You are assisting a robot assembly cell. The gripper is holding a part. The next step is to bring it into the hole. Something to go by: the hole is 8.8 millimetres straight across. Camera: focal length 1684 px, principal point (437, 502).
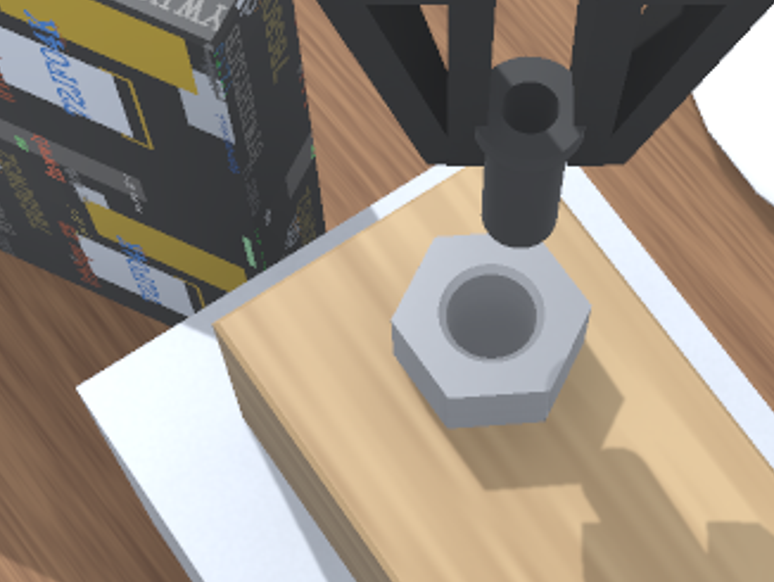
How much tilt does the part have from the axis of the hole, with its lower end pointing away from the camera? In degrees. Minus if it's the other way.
0.0
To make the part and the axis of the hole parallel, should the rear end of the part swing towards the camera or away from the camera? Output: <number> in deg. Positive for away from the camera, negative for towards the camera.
0.0
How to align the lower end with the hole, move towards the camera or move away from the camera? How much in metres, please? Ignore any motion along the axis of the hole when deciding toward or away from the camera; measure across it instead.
0.003 m towards
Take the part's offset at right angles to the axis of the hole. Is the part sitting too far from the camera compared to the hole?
Yes
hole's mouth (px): (491, 312)
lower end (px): (519, 213)
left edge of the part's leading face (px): (481, 210)
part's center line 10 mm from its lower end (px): (525, 159)
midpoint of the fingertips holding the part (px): (525, 137)
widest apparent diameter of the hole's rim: 91 px
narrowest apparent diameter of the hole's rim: 84 px
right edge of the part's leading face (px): (557, 217)
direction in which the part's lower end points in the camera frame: [0.00, 0.29, 0.96]
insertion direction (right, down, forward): [0.00, 0.29, 0.96]
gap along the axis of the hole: 0.014 m
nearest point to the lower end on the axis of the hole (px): (496, 247)
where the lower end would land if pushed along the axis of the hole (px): (512, 281)
